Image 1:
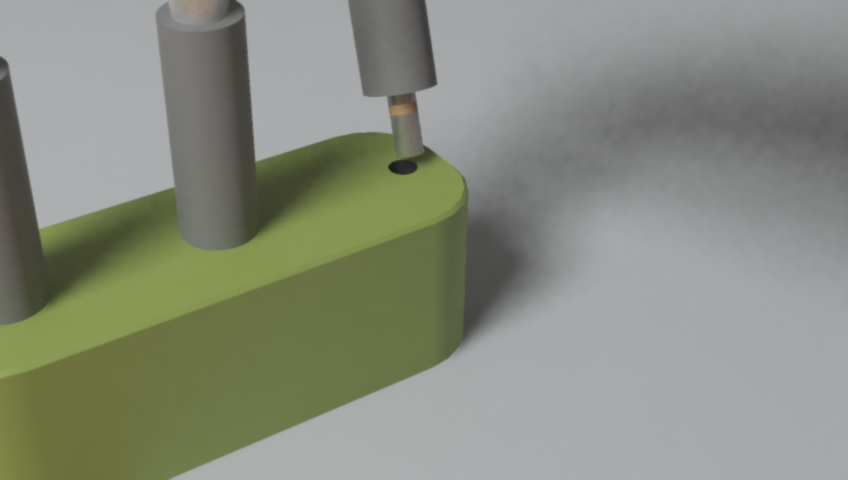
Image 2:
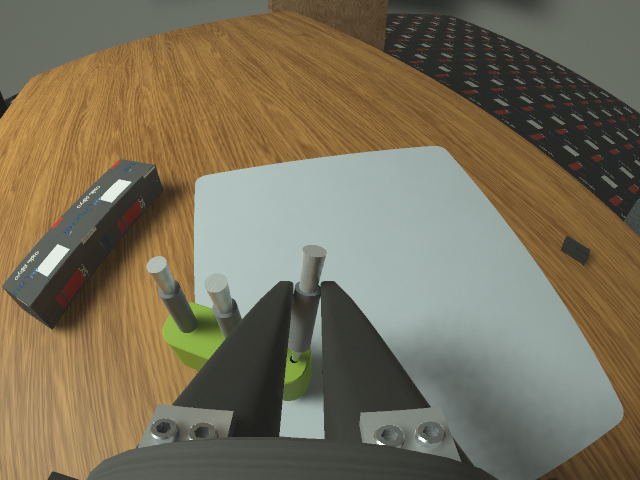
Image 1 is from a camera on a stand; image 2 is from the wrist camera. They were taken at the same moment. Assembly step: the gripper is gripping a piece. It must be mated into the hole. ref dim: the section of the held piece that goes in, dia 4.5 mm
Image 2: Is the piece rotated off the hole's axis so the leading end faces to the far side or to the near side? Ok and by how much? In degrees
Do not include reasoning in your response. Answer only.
near side, 17.9°
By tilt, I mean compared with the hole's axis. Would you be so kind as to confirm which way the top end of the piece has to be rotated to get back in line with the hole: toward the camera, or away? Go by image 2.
Toward
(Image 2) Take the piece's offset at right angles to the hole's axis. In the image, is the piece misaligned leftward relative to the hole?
No
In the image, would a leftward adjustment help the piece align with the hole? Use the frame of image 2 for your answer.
Yes
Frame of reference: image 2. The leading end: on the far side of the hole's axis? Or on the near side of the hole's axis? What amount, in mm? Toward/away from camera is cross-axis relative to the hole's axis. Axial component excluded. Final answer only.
near side, 0.8 mm
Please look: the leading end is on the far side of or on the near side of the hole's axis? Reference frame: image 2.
near side
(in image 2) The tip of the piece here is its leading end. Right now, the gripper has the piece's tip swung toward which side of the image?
Left
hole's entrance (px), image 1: (402, 167)
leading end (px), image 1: (410, 154)
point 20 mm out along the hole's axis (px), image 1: (403, 53)
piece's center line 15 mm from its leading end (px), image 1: (395, 60)
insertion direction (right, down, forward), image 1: [-0.01, 0.83, 0.56]
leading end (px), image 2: (296, 358)
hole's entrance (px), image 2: (294, 359)
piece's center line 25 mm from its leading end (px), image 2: (302, 322)
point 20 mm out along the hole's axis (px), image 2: (292, 341)
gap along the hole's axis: 2.2 mm
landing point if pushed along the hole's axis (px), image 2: (296, 360)
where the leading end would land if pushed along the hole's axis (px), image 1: (410, 166)
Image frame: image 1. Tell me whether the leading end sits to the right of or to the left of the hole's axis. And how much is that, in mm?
right, 1.1 mm
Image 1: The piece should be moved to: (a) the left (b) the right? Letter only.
a
